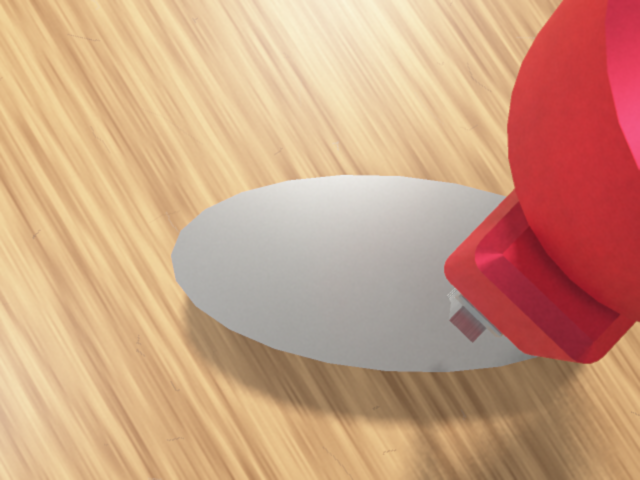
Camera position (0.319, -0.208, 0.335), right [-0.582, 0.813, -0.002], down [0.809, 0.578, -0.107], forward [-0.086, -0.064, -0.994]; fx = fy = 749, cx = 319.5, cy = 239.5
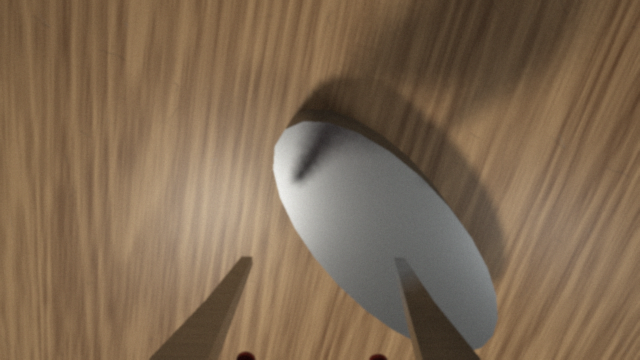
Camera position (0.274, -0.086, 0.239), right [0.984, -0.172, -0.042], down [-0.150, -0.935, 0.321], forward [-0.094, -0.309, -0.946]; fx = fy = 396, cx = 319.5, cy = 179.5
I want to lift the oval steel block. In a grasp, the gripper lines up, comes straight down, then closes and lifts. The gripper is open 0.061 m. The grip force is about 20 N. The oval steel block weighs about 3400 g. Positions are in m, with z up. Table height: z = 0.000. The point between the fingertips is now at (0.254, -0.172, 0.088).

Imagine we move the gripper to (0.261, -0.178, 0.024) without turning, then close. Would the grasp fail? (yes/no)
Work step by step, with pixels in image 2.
Open fingertips: (289, 210) and (392, 210)
Their height above the table: 0.024 m
Way in: a finger hits the oval steel block at (397, 220).
Answer: yes
